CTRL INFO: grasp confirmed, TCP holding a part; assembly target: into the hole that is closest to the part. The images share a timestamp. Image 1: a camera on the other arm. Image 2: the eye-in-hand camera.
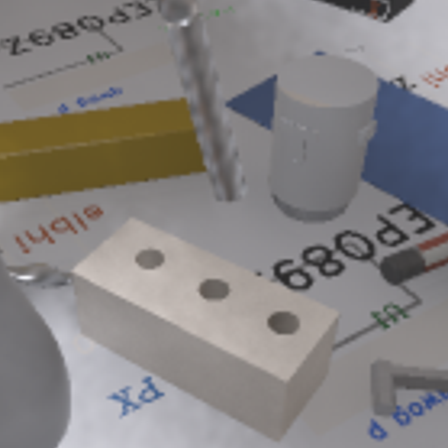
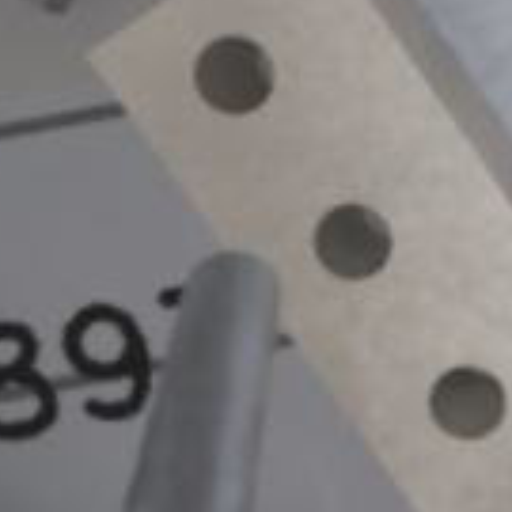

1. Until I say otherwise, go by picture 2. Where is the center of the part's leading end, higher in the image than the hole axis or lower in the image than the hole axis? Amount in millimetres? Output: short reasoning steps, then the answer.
Leading end at (234, 289), hole at (353, 242)
Gap along the axis ≈ 29.3 mm
Pushed straight in, it lands at (327, 218)
Its miss has a component of 23.4 px toward the top of the picture
Scale that way ≈ 10.16 px/mm
Offset = 23.4 / 10.16 = 2.3 mm
Answer: 2.3 mm higher
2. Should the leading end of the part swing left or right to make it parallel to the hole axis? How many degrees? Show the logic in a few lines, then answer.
Leading end at (234, 289)
20 mm back along its center line: (205, 431)
If it were straight, that would be at (135, 364)
The difference has a component of 61.4 px right
At about 16.21 px/mm, that's 61.4 / 16.21 = 3.8 mm
Its tail end leans asin(3.8 / 20) = 11° that way, so its leading end points left
Answer: 11 degrees right
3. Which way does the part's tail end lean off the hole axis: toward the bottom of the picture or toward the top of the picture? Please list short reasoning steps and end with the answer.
Leading end at (234, 289)
20 mm back along its center line: (205, 431)
If it were straight, that would be at (135, 364)
The difference has a component of 73.2 px toward the bottom of the picture
At about 15.47 px/mm, that's 73.2 / 15.47 = 4.7 mm
Its tail end leans asin(4.7 / 20) = 14° that way, so its leading end points toward the top of the picture
Answer: Down
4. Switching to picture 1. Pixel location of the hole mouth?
(214, 289)
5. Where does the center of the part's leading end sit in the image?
(231, 195)
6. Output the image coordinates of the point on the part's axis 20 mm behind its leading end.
(207, 108)
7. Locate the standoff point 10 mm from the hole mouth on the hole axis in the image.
(215, 259)
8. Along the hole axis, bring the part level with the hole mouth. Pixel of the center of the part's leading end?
(227, 293)
